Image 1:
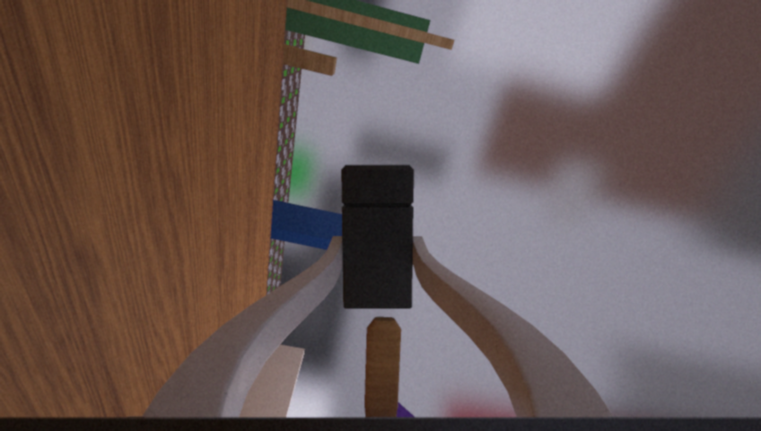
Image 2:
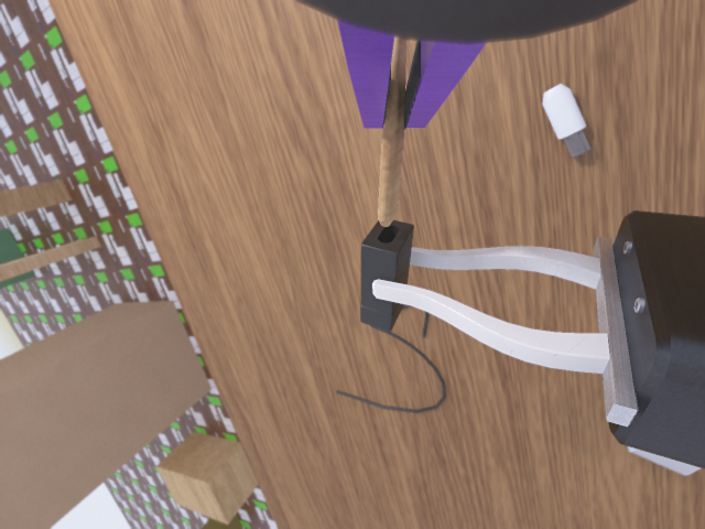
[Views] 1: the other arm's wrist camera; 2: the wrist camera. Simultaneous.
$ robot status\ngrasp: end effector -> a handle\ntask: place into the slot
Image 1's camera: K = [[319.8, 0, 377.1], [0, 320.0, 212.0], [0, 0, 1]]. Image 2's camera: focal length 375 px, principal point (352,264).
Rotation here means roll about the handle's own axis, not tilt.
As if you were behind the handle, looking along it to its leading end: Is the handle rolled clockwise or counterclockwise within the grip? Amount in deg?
clockwise, 22°
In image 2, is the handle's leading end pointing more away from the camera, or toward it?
away
